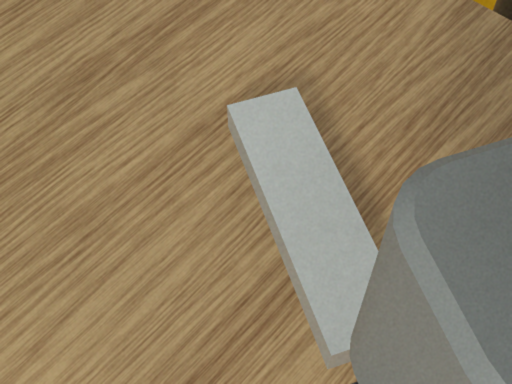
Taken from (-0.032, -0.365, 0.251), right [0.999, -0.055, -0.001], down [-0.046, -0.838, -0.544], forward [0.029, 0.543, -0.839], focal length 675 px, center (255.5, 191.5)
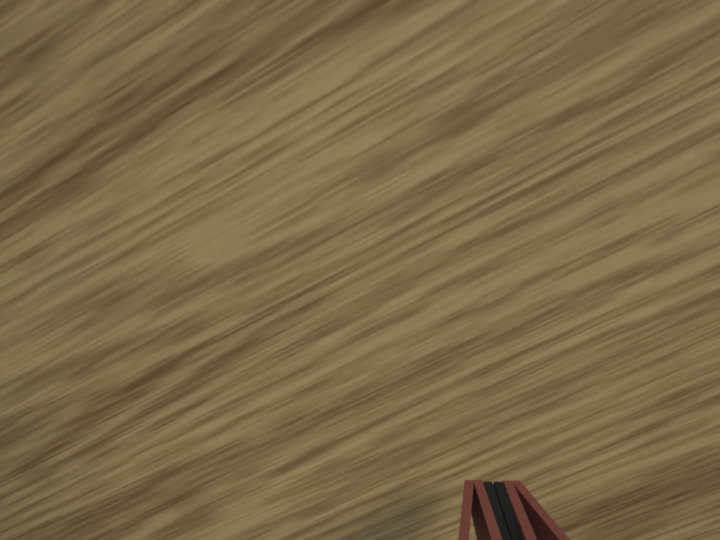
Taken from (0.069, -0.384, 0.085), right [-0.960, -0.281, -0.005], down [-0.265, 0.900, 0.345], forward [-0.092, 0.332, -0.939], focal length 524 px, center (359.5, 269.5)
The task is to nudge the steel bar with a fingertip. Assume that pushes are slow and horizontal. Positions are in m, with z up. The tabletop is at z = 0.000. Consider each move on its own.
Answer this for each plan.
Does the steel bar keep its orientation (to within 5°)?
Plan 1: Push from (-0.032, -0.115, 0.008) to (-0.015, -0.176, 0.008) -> Yes.
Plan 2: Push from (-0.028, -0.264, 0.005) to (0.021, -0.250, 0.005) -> No.
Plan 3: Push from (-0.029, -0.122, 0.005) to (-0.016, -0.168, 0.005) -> Yes.
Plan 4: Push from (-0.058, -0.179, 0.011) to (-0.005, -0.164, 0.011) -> No.
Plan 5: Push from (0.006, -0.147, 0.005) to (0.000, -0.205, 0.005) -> No.
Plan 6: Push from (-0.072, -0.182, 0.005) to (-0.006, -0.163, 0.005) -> No.
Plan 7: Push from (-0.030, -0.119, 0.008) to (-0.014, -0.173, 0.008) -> Yes.
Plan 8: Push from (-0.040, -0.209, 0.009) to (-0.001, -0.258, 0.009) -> No.
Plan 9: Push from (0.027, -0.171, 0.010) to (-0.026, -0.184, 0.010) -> No.
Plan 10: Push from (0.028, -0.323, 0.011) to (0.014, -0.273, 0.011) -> Yes.
